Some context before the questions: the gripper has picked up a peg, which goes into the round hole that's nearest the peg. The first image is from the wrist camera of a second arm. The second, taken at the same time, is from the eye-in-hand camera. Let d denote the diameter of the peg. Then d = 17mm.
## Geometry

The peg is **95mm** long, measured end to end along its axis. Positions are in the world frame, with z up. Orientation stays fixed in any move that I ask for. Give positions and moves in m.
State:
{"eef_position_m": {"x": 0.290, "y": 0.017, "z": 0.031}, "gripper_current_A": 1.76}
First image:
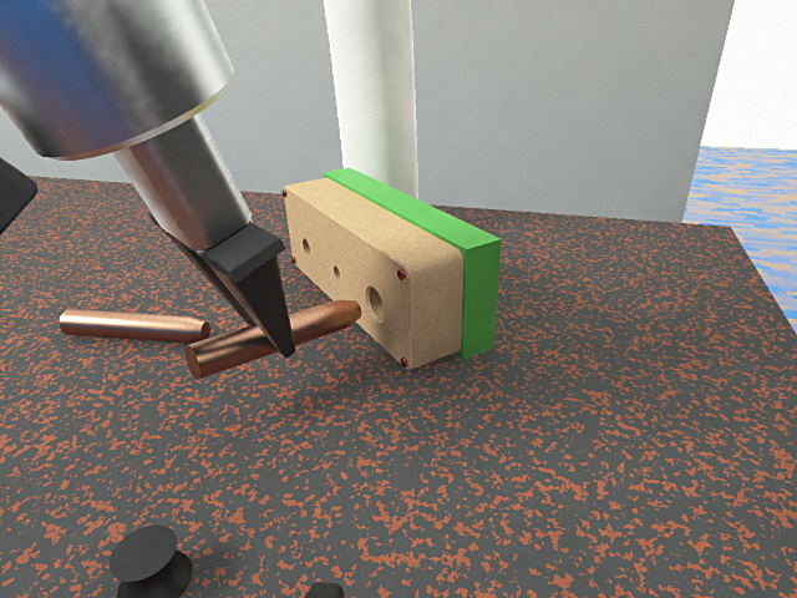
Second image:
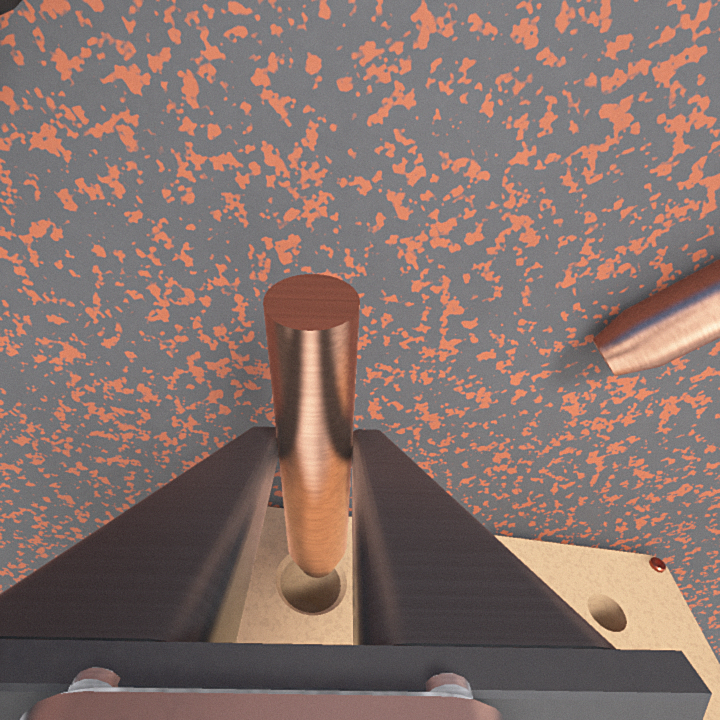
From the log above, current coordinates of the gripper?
{"x": 0.290, "y": 0.017, "z": 0.031}
